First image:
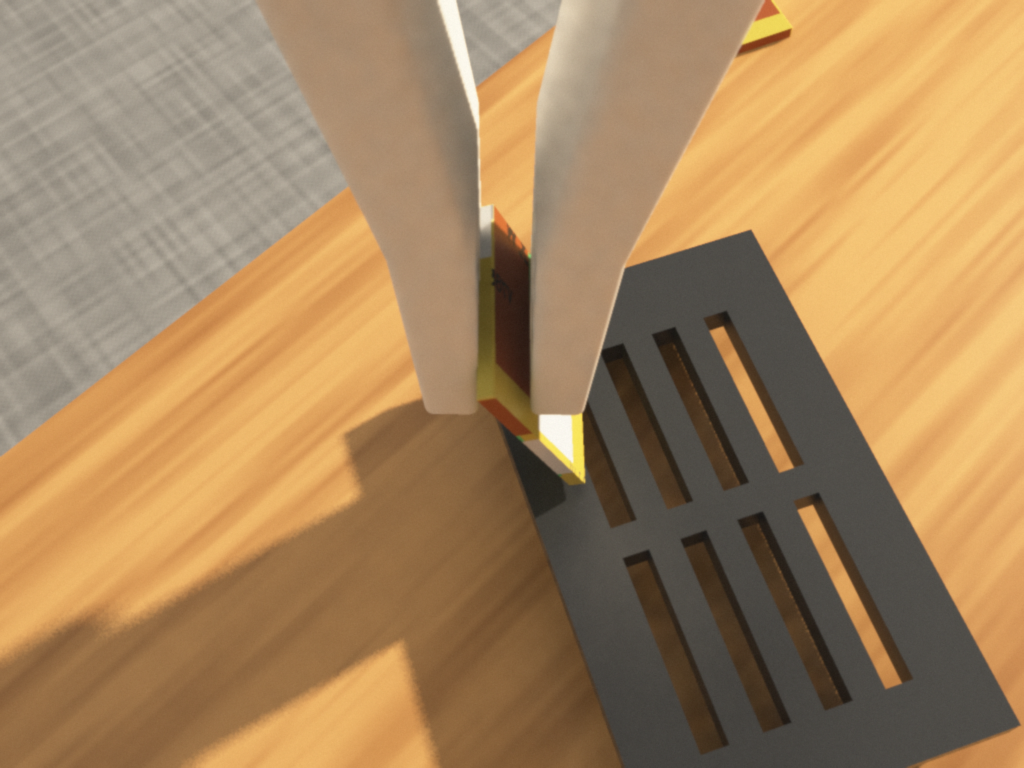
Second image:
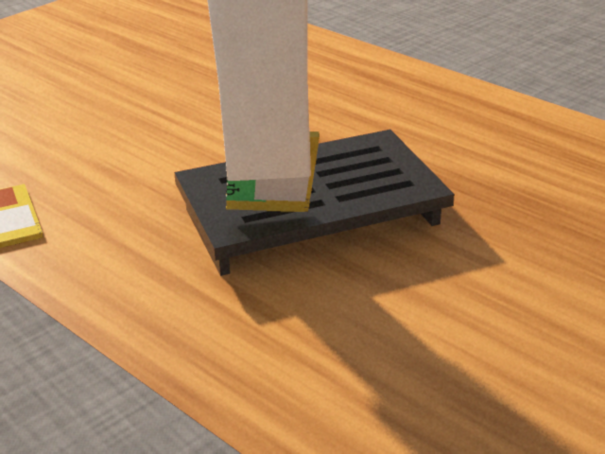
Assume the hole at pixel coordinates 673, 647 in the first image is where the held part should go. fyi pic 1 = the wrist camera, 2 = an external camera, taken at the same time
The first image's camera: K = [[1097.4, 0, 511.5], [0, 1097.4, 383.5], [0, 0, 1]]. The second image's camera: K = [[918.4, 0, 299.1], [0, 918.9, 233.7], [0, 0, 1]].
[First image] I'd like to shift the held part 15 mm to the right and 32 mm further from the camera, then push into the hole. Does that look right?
No. That move goes the wrong way. Swing the held part's tail end 17° to the right and 8° further from the camera, pivoting on its bottom. Roll it 18° anticlockwise, as seen from its tail end. Shift the held part 15 mm to the right and 32 mm nearer to the camera. Then slide it straight in.
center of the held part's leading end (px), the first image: [574, 400]
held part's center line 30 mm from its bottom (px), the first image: [491, 305]
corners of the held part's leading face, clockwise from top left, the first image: [563, 322], [578, 319], [585, 483], [570, 485]
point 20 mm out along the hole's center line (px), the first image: [687, 597]
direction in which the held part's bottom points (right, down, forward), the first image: [0.36, 0.37, 0.86]
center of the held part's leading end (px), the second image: [267, 208]
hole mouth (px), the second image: [375, 191]
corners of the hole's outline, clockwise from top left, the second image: [334, 196], [410, 179], [415, 185], [339, 202]
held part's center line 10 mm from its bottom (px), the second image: [269, 186]
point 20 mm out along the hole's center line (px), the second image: [377, 133]
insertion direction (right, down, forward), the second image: [0.02, 0.82, 0.57]
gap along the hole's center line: 2 mm
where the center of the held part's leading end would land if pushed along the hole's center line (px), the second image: [267, 215]
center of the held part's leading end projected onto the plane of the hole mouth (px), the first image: [574, 408]
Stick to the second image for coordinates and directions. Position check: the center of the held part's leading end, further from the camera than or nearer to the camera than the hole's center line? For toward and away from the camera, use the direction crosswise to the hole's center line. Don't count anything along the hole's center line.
nearer
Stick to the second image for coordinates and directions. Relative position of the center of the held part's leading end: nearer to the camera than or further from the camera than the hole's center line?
nearer
